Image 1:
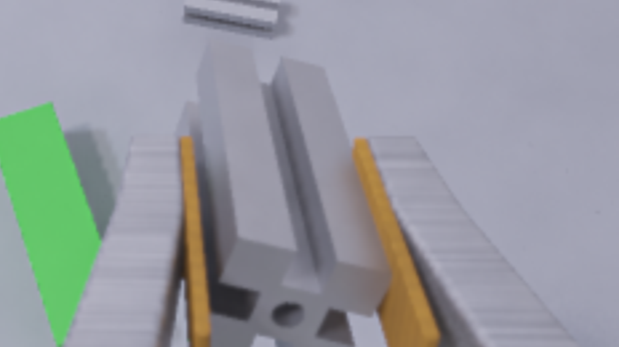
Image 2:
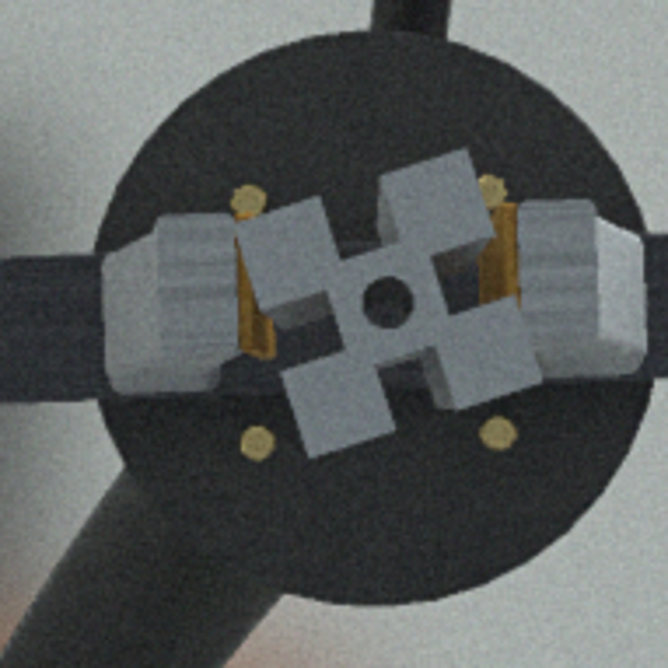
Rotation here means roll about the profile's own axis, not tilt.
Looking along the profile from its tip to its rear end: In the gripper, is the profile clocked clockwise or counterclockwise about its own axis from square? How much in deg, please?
16 deg counterclockwise

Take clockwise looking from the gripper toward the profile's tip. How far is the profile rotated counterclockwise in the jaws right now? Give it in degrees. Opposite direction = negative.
-16
